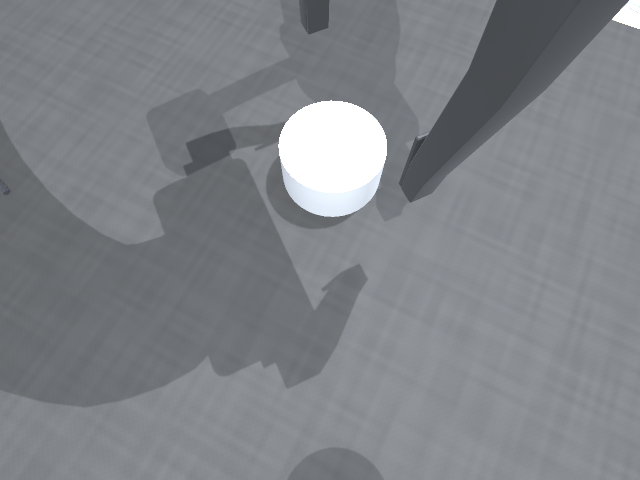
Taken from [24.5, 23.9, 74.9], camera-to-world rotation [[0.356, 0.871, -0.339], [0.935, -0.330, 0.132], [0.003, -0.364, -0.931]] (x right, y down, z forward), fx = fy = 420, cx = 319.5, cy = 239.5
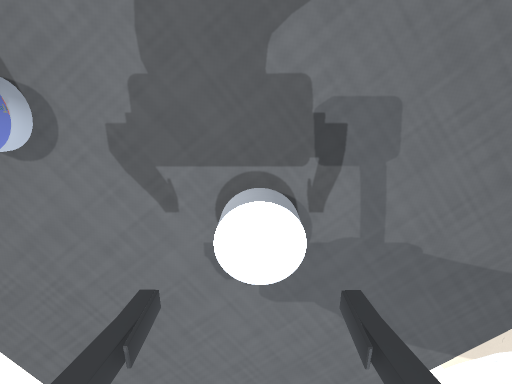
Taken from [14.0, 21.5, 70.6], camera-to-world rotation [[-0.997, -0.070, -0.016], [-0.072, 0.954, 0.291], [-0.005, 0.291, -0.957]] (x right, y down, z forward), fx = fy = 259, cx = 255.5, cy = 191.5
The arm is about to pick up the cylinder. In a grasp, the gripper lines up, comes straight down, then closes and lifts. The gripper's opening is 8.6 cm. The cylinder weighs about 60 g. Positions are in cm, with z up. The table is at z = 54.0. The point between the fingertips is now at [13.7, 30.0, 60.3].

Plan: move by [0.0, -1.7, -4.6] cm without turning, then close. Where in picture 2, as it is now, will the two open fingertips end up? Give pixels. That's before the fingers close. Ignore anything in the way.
[186, 226] and [323, 226]

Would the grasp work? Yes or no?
Yes

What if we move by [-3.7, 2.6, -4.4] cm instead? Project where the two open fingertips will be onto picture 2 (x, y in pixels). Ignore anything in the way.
[239, 290] and [368, 290]
